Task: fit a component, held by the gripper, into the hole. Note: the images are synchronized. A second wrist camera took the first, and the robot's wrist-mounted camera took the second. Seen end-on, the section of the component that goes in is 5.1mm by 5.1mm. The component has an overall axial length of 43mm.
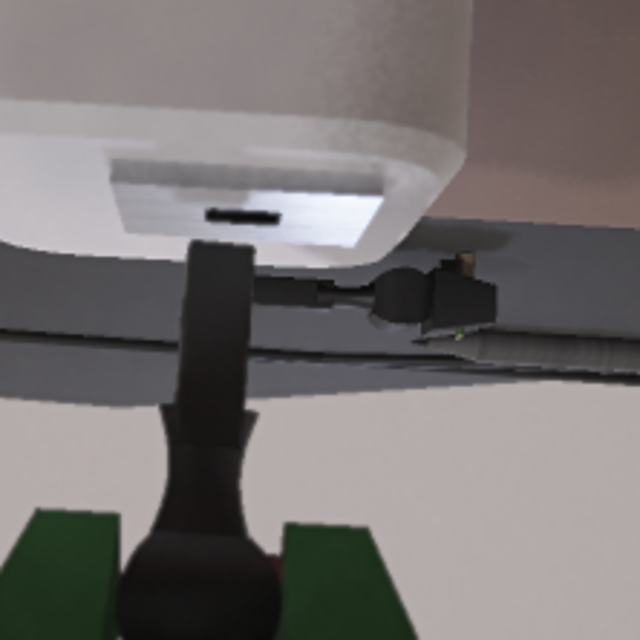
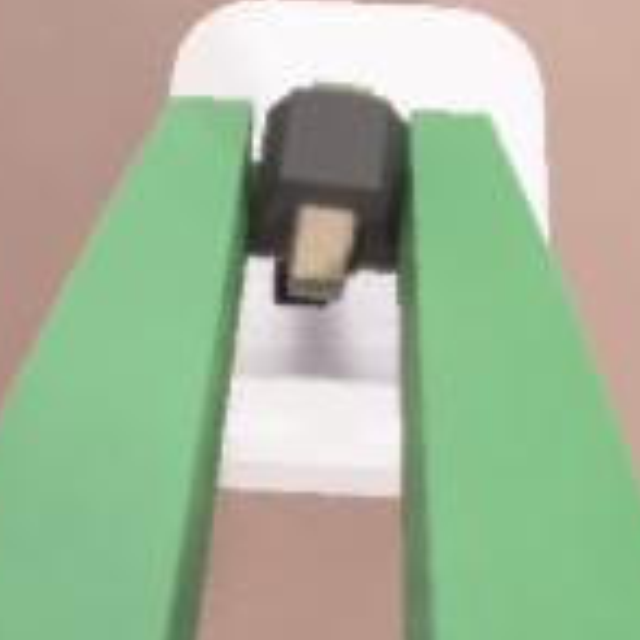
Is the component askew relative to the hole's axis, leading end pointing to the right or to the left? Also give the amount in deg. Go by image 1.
1° right
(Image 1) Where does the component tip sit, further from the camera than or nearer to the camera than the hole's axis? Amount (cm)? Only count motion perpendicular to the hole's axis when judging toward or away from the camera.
0.06 cm nearer
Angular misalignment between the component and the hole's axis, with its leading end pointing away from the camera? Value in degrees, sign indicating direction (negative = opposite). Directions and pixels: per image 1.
8
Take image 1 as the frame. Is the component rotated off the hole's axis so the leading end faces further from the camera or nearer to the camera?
Further
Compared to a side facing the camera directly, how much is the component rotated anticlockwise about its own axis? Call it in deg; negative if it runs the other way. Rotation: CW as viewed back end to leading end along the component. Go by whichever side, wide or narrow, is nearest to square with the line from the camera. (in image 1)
-4
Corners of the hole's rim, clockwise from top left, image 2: (277, 249), (332, 252), (329, 306), (272, 303)
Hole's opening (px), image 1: (243, 217)
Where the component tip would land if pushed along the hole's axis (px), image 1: (222, 214)
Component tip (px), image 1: (220, 251)
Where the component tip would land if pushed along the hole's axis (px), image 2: (319, 284)
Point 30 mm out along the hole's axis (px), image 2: (305, 144)
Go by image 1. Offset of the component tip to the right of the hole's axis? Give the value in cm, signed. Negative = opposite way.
-0.16
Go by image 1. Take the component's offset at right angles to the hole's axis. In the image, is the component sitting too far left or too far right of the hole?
Left
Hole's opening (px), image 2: (302, 277)
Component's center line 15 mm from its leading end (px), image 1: (206, 444)
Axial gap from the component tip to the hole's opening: 0.29 cm
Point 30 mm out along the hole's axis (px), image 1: (221, 608)
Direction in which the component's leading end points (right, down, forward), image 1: [0.07, -0.98, 0.19]
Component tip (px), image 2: (319, 273)
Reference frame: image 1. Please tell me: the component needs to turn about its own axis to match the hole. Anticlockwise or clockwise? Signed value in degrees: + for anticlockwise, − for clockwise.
4
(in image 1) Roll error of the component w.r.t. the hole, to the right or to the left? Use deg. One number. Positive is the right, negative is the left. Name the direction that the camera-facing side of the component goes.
4
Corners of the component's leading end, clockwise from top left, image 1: (189, 238), (257, 244), (249, 264), (185, 258)
